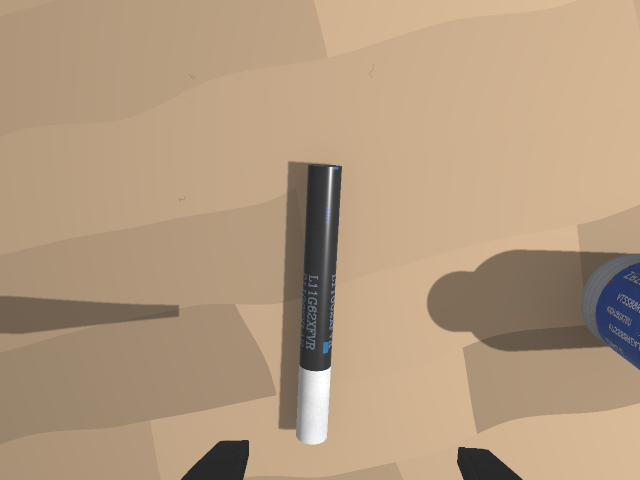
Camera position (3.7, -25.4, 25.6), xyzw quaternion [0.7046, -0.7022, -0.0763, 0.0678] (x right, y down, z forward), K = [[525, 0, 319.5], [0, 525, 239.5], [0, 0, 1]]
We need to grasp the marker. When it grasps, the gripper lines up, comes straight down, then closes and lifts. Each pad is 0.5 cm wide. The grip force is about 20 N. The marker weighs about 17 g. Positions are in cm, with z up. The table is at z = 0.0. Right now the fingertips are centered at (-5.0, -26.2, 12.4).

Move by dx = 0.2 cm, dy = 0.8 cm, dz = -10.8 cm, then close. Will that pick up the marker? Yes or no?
No
